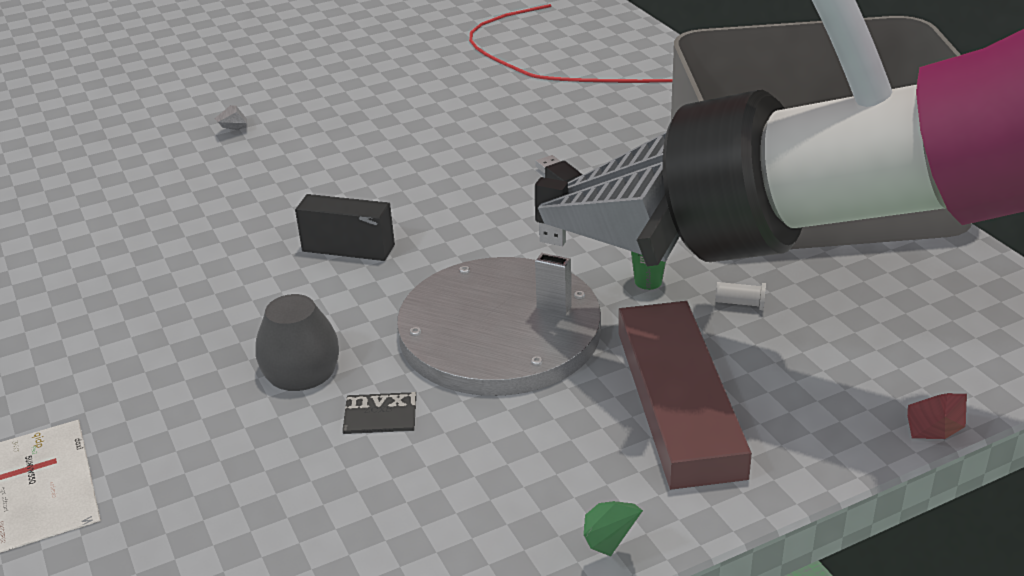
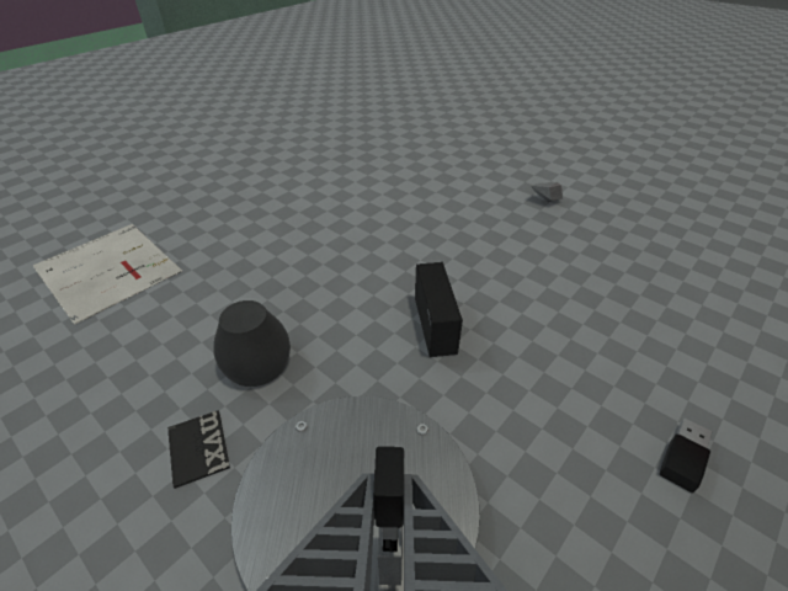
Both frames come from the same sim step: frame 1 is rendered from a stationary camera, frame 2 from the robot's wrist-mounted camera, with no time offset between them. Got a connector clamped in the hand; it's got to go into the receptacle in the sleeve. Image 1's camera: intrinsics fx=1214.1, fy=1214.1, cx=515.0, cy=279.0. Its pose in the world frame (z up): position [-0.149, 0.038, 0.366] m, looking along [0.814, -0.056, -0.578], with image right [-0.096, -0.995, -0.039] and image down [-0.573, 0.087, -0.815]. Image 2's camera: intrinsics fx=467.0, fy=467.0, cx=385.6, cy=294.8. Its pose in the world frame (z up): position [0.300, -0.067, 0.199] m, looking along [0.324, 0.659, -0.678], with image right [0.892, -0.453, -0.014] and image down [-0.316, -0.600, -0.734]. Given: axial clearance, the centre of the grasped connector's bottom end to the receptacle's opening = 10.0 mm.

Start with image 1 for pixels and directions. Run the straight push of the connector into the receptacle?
Yes. It's lined up and straight, so slide it straight in.
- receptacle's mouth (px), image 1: x=553, y=259
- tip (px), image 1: x=552, y=241
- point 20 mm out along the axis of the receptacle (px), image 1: x=552, y=224
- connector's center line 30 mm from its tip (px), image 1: x=551, y=187
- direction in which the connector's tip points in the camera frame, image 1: [0.04, 0.82, 0.58]
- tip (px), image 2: x=390, y=519
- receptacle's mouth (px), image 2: x=390, y=531
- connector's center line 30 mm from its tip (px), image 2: x=389, y=474
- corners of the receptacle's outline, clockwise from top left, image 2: x=383, y=512, x=398, y=512, x=397, y=552, x=382, y=551
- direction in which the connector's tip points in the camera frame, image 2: [0.01, 0.73, 0.68]
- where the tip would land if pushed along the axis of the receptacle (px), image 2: x=390, y=531
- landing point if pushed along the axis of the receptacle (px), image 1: x=553, y=259
